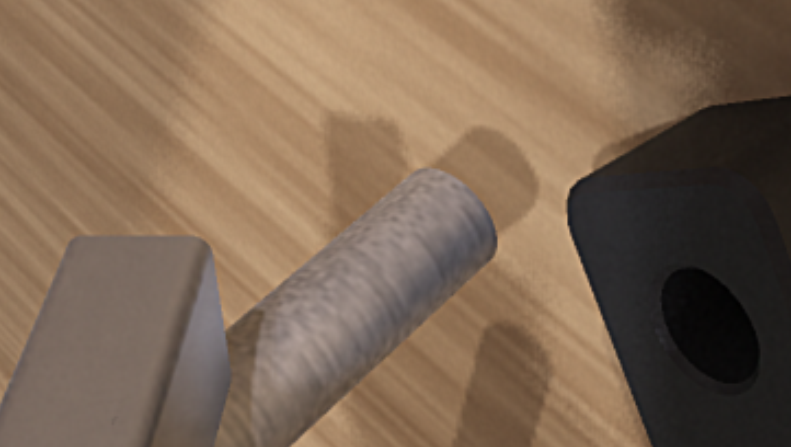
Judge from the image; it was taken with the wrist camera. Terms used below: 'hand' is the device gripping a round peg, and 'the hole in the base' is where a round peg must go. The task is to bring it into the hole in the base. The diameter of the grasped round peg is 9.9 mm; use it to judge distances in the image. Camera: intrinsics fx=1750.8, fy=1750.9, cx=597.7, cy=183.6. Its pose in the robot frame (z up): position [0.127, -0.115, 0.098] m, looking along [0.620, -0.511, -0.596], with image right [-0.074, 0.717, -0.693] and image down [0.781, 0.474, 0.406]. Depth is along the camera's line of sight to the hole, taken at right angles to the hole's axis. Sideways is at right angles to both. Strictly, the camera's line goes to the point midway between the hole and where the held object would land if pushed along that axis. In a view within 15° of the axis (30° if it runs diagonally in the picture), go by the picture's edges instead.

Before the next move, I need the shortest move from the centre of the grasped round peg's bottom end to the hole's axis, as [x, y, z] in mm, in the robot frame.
[-2.2, 24.8, 0.0]
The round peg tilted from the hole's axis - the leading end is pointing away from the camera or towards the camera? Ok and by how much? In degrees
Away, 2°
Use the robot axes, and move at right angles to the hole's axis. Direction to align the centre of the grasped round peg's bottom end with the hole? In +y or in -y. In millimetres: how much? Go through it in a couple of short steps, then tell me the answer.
Move down in the image ≈ 18.5 mm, along [0.60, 0.80, 0.00]
Move away from the camera ≈ -16.6 mm, along [0.80, -0.60, 0.00]
y: 18.5 × 0.8 + -16.6 × -0.6 = 24.8 mm
Answer: +y, 24.8 mm
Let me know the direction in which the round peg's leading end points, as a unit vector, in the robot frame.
[-0.08, -0.16, -0.98]
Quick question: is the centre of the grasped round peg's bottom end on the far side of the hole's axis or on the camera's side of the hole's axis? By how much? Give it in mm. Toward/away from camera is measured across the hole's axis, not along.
Far side, 16.6 mm
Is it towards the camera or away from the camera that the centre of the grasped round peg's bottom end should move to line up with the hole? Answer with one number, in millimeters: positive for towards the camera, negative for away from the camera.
16.6
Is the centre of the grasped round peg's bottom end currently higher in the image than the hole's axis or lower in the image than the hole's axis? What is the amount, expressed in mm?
Higher, 18.5 mm
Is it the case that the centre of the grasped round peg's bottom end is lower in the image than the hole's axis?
No
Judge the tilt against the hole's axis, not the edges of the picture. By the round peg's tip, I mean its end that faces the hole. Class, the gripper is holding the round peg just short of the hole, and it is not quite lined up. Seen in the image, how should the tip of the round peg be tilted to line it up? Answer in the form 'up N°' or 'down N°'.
down 10°
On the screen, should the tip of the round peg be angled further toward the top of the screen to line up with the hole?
No
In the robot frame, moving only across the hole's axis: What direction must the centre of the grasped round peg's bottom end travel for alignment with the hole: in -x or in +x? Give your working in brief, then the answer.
Move down in the image ≈ 18.5 mm, along [0.60, 0.80, 0.00]
Move away from the camera ≈ -16.6 mm, along [0.80, -0.60, 0.00]
x: 18.5 × 0.6 + -16.6 × 0.8 = -2.2 mm
Answer: -x
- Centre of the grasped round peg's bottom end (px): (450, 217)
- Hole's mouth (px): (703, 330)
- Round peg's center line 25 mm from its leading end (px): (243, 400)
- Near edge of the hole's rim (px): (739, 312)
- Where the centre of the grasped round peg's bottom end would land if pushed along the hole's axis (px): (483, 198)
